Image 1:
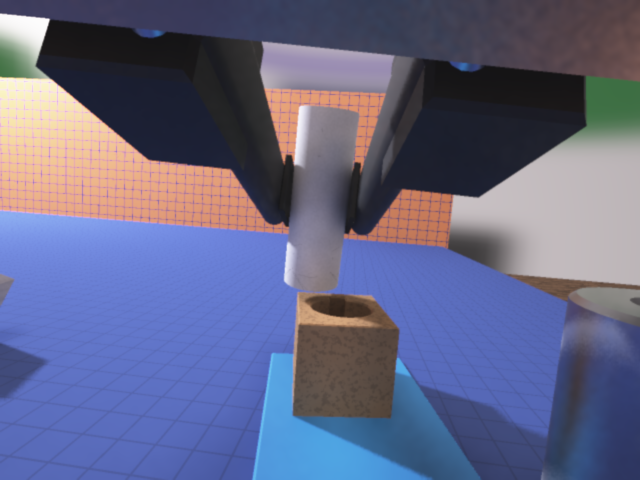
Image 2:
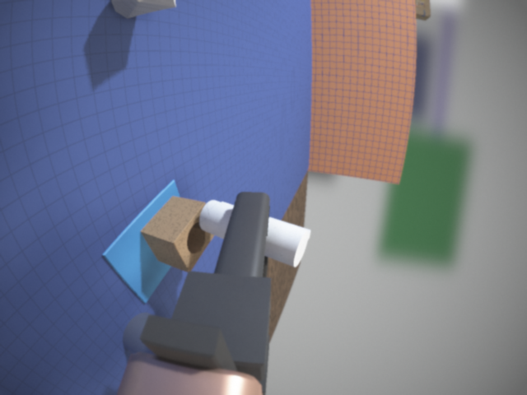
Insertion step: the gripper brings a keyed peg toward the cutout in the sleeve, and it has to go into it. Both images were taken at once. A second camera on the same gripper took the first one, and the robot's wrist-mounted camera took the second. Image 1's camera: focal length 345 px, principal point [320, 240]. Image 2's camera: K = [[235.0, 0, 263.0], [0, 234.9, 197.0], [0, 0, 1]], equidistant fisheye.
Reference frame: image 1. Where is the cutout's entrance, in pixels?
[341, 307]

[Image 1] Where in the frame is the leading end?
[311, 281]

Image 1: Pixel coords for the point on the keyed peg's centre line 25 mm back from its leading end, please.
[317, 220]

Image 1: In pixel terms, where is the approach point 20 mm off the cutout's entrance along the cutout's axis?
[345, 254]

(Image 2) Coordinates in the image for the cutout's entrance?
[197, 238]

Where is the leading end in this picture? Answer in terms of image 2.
[210, 215]

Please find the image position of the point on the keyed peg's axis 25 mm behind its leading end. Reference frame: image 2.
[241, 227]

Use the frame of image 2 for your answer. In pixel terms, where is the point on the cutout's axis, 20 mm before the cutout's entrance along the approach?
[222, 245]

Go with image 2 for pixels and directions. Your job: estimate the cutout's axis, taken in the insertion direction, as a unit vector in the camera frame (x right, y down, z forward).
[-0.94, -0.15, 0.32]

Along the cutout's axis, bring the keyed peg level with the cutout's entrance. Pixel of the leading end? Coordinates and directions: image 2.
[202, 214]

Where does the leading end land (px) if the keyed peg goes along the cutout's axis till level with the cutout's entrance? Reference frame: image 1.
[310, 296]

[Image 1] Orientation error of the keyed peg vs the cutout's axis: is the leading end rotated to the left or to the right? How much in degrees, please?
2.4° left

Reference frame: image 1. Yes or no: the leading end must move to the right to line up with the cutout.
yes

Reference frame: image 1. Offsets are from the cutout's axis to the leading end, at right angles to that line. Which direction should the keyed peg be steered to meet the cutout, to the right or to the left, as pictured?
It should be steered to the right.

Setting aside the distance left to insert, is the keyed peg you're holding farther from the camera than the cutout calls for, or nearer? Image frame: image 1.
Farther

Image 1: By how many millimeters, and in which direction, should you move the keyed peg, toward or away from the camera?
11.5 mm toward the camera

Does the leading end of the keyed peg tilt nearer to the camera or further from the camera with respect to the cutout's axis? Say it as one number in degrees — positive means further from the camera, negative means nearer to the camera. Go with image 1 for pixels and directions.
8.1

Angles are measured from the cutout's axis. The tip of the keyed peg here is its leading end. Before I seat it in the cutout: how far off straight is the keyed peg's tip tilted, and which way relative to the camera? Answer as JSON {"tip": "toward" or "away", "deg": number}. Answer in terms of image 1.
{"tip": "away", "deg": 8.1}

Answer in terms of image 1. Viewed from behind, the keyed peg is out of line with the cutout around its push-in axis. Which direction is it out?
Clockwise

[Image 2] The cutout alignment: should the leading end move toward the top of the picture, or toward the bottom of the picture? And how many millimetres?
17.0 mm down

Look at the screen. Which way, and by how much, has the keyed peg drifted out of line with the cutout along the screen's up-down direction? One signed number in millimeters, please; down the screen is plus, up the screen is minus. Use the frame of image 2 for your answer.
-17.0 mm
